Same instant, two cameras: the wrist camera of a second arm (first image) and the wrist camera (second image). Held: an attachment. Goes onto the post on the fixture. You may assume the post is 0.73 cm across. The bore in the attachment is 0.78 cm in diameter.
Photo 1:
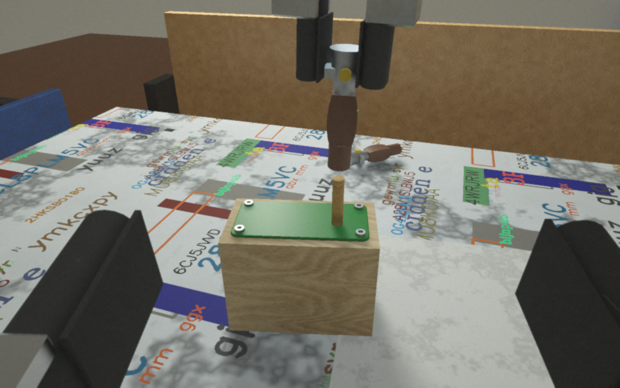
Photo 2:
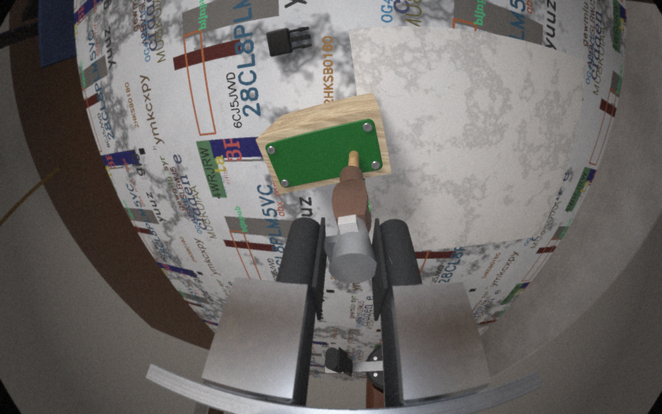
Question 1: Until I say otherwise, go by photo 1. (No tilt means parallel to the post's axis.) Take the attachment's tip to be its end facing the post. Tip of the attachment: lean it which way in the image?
Right
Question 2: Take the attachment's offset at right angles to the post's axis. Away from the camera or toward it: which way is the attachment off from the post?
away
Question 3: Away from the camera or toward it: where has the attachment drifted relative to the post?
Away from it
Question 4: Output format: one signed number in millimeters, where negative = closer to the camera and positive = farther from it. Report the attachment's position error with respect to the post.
4.0
